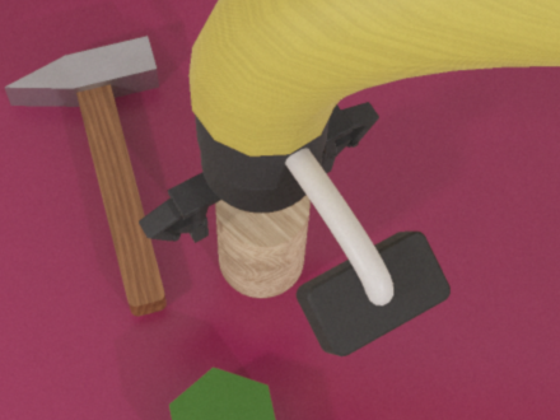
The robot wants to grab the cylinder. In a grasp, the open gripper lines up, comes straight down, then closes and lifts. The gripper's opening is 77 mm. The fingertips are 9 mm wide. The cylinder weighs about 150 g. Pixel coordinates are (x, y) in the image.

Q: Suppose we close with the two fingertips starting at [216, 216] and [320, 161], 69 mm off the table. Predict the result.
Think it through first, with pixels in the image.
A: Way in: a finger hits the cylinder at [215, 207].
Answer: A finger hits the cylinder on the way in.
